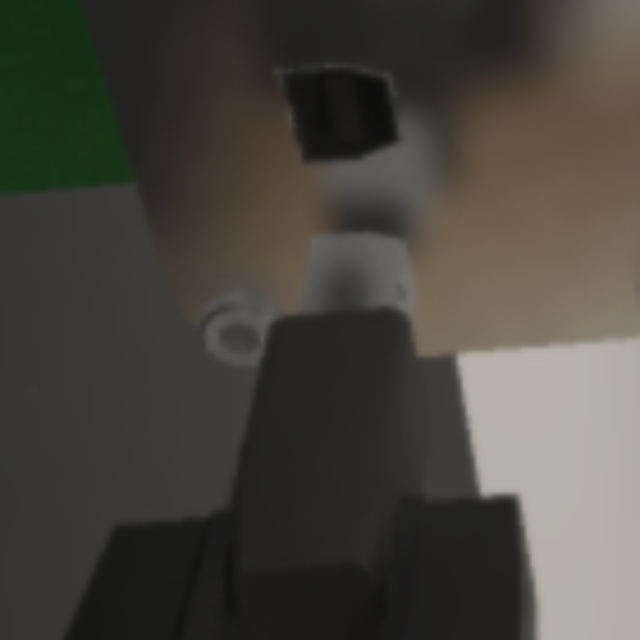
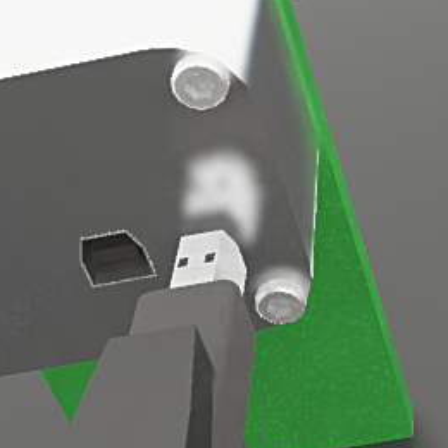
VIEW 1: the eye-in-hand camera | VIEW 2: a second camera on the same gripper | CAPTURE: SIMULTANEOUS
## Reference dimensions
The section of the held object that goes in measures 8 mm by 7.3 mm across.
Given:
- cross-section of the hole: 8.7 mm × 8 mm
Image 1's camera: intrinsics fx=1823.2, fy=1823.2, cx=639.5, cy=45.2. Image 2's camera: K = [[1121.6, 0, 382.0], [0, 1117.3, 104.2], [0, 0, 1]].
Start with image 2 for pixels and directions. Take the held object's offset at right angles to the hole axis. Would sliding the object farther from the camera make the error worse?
No
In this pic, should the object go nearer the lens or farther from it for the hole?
Farther
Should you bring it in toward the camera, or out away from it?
Out away from it
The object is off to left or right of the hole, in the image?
Right
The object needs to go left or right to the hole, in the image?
Left
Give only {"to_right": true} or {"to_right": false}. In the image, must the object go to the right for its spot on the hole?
{"to_right": false}
